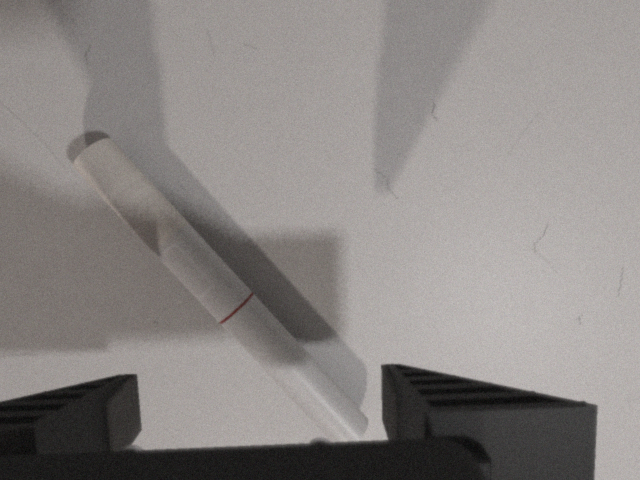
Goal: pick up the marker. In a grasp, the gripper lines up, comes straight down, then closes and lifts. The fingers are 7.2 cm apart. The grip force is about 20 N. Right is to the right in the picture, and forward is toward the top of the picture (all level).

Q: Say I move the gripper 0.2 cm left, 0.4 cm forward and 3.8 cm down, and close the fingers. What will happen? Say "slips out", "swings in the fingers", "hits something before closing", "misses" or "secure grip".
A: secure grip

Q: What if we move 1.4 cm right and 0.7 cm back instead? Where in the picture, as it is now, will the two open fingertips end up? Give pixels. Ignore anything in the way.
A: (188, 424) and (427, 415)

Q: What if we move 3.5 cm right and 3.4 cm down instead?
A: (268, 357) and (460, 350)
